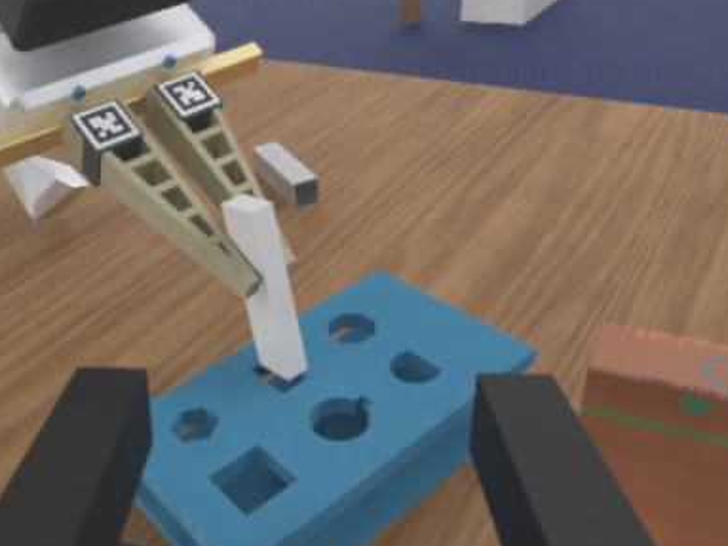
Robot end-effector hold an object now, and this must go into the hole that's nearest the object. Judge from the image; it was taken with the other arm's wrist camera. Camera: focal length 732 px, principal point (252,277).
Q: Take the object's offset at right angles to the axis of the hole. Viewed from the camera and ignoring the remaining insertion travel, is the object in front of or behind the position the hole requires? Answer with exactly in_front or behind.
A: behind

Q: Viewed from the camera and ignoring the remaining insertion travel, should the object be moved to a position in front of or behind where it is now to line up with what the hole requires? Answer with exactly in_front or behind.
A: in_front

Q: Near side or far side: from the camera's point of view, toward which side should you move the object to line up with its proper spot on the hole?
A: Near side

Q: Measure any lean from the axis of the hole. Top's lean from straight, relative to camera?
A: 6° away from the camera.

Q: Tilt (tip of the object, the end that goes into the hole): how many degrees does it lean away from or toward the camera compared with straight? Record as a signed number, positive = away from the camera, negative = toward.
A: -6°

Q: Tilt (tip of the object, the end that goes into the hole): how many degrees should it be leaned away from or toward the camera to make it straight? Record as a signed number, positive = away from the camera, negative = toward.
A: 6°

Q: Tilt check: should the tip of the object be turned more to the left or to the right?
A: left

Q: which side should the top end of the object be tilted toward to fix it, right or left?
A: right

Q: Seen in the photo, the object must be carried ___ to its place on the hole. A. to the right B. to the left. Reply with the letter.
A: B

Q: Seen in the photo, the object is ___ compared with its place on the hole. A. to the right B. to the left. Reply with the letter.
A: A
